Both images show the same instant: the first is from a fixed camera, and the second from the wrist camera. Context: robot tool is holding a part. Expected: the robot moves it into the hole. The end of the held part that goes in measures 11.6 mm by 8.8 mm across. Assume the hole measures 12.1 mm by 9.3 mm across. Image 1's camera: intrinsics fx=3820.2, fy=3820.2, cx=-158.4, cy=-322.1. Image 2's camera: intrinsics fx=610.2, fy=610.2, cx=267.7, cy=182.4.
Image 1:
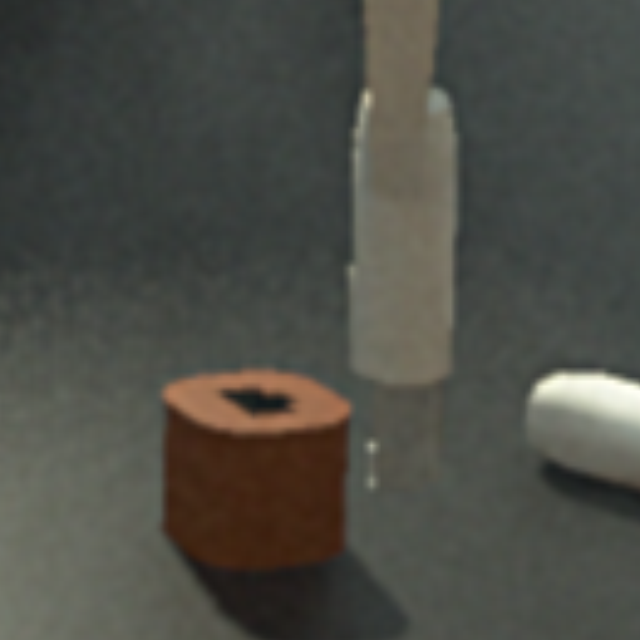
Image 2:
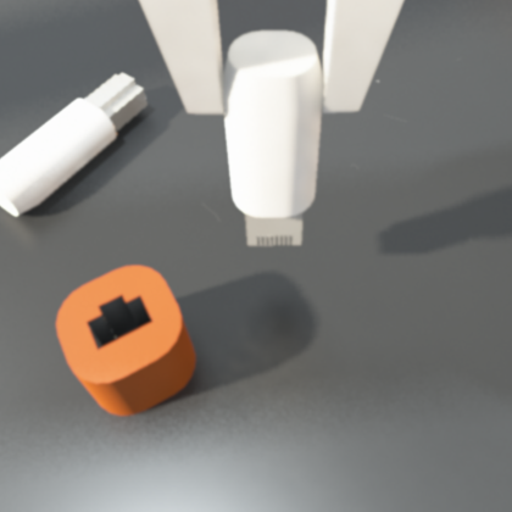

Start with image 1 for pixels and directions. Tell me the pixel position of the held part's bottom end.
(398, 475)
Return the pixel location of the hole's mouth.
(255, 401)
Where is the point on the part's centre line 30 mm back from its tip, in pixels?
(403, 256)
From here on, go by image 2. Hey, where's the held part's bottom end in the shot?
(274, 233)
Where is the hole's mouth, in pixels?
(119, 321)
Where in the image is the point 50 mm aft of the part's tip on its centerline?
(272, 58)
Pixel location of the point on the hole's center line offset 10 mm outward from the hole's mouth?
(106, 298)
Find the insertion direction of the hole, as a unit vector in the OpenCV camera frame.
[0.06, 0.62, 0.78]
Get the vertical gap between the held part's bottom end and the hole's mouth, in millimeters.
1.8 mm
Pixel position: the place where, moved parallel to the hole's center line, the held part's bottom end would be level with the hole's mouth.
(274, 237)
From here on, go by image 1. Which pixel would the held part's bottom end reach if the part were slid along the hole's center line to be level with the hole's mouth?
(397, 488)
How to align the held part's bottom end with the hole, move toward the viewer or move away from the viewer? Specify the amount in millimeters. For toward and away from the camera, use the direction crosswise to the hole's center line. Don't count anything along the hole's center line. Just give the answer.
Away, 32.0 mm
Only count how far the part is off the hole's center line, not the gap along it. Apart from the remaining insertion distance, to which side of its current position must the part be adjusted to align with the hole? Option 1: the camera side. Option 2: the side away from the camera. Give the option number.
2
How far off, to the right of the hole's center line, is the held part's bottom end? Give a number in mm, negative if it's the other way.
+19.5
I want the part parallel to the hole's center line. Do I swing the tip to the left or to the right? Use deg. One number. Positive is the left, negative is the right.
+1
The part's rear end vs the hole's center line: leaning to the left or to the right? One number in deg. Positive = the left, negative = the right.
+1
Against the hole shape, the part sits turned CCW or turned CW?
CW
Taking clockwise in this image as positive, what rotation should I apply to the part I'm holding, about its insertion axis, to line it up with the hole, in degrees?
-29°
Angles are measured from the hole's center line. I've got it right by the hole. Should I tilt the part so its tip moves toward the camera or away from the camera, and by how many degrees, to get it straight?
Tip toward the camera, 2°
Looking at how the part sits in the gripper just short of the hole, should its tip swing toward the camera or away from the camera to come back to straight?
Its tip should swing 2° toward the camera.
